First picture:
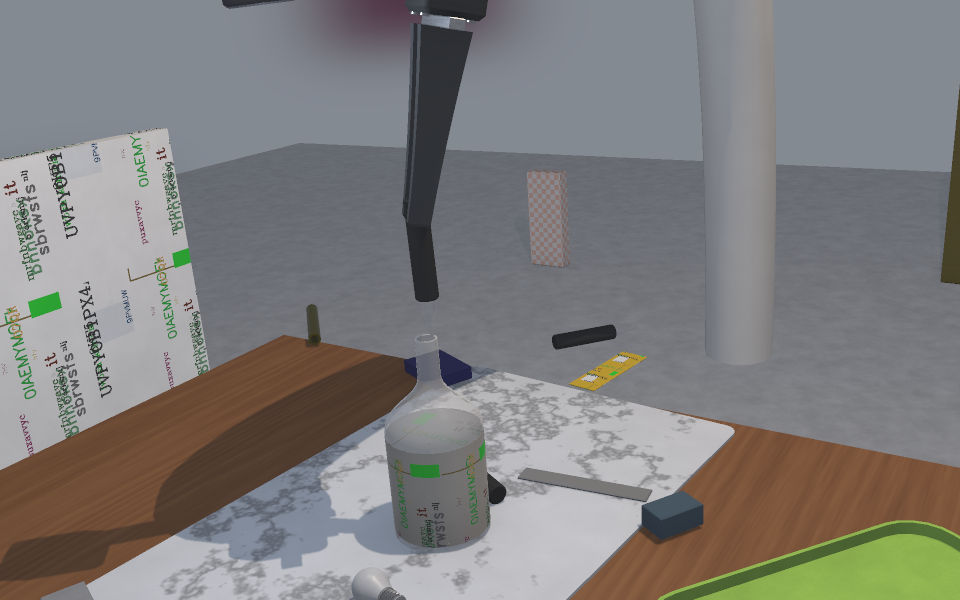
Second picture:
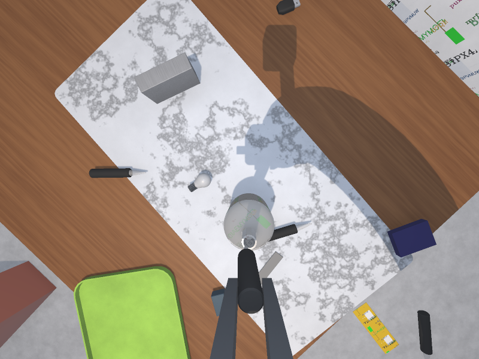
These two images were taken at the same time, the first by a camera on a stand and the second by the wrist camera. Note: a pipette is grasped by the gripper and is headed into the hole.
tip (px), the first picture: (432, 337)
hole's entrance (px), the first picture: (425, 338)
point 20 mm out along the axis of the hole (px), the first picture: (422, 307)
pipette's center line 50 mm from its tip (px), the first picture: (422, 258)
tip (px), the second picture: (245, 246)
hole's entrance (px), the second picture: (249, 242)
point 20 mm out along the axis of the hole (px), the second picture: (249, 250)
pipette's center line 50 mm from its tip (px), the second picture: (247, 270)
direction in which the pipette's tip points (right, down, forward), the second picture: [-0.01, -0.03, 1.00]
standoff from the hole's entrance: 1.5 mm
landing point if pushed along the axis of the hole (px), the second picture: (245, 245)
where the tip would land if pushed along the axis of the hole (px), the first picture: (432, 339)
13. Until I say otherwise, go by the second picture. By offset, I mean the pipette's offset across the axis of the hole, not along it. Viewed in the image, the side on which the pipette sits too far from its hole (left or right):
Left
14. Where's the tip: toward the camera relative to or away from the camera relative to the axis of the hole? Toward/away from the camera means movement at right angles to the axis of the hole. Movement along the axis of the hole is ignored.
away
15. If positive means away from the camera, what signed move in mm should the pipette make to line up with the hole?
-3.7 mm
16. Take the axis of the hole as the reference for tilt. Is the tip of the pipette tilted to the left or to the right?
The tip is tilted to the left.
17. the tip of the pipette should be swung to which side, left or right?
right
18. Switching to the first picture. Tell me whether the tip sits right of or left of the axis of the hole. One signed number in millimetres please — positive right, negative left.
4.0
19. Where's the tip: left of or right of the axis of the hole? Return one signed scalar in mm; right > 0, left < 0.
4.0
